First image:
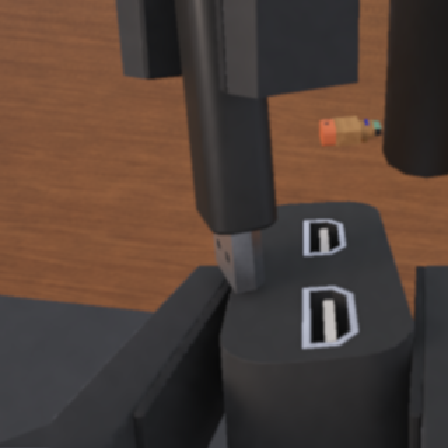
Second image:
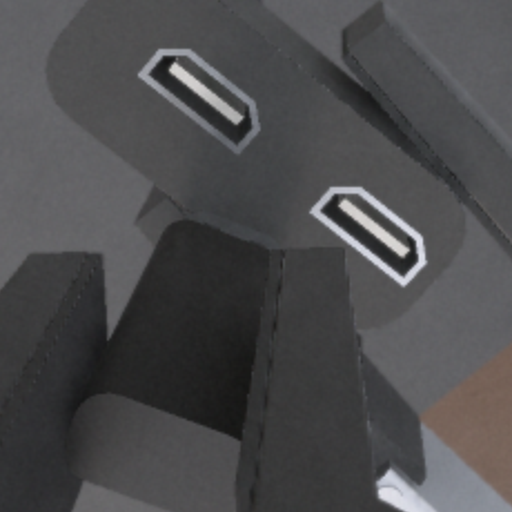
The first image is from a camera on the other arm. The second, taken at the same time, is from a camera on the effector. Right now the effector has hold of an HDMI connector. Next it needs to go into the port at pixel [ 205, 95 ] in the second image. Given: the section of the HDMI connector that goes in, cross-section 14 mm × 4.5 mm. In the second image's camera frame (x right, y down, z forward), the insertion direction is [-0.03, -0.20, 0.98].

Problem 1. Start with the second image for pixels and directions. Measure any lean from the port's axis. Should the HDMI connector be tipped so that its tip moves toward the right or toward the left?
Its tip should move toward the left.
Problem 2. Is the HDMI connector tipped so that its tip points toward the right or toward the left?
Its tip points toward the right.
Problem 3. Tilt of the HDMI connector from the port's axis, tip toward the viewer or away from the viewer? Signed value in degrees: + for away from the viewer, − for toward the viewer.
-1.4
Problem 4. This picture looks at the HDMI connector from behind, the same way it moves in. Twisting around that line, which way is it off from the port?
Counterclockwise.
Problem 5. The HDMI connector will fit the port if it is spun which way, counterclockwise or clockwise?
clockwise
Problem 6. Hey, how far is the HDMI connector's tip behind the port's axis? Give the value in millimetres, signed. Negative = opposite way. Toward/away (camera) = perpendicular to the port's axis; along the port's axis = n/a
17.1
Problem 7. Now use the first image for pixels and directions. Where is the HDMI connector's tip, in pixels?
(241, 274)
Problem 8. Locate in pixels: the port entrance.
(324, 236)
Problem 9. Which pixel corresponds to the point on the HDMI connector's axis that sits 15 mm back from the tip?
(232, 176)
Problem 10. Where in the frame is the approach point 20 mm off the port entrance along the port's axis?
(320, 122)
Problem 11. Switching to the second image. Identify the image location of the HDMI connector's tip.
(232, 237)
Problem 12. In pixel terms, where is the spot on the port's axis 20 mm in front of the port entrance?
(182, 143)
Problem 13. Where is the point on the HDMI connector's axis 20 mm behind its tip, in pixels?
(208, 309)
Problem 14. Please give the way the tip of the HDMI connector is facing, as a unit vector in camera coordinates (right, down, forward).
[0.01, -0.21, 0.98]
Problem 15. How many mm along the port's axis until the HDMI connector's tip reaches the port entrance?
0.4 mm
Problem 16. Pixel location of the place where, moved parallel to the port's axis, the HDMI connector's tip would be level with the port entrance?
(233, 236)
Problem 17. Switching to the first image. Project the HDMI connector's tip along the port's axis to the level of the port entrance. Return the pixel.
(241, 277)
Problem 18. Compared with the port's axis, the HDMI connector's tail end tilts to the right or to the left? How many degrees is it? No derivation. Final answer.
2.0° left
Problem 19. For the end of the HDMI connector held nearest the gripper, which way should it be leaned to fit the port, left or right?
right
